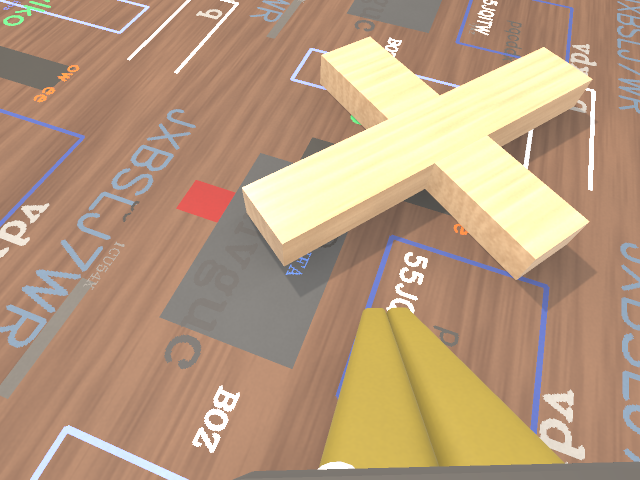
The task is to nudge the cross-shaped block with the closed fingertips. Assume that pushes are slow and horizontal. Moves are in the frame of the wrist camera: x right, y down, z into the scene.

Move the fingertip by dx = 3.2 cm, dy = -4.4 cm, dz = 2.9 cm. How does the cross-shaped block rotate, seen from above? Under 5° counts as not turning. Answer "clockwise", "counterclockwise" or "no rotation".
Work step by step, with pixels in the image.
The push goes from (384, 326) to (471, 171).
In the image, it goes mostly up.
The center of mass is at (432, 141).
The push's line passes right of the center of mass.
Pushing up, right of the center of mass, turns it counterclockwise.
Answer: counterclockwise

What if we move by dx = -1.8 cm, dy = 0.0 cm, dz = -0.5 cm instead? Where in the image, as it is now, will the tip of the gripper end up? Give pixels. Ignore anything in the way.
(314, 330)
